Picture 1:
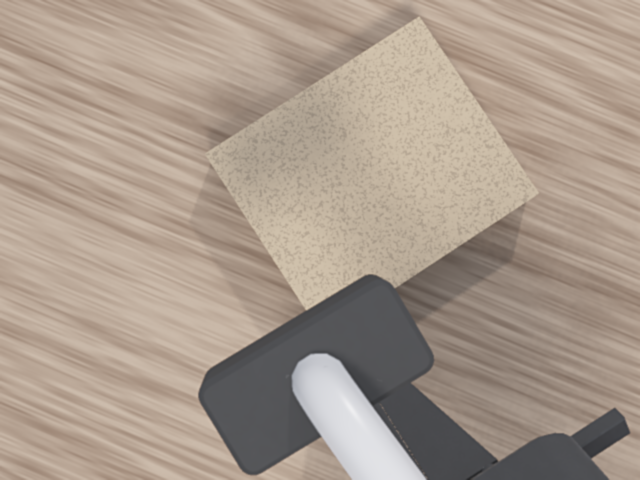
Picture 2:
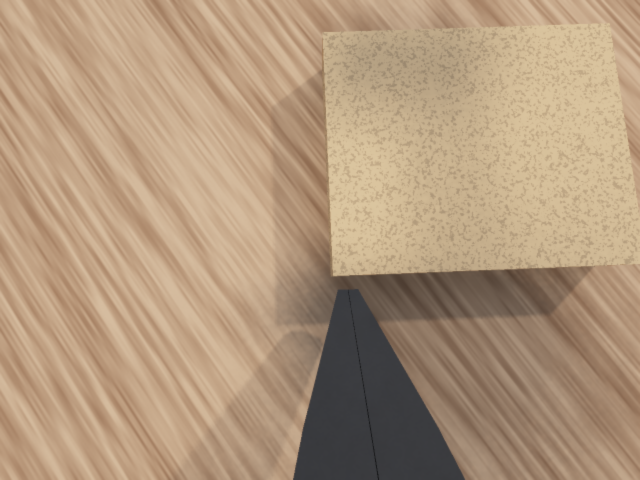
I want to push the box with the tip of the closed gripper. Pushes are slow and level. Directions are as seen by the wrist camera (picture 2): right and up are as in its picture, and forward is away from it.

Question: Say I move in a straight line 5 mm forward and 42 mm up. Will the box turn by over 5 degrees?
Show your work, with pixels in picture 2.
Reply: The push goes from [347, 302] to [345, 185].
In picture 2, it goes mostly up.
The center of mass is at [464, 154]. Projected to the push's height, it's at [469, 150].
The push's line passes left of the center of mass.
Pushing up, left of the center of mass, turns it clockwise.
Answer: Yes.
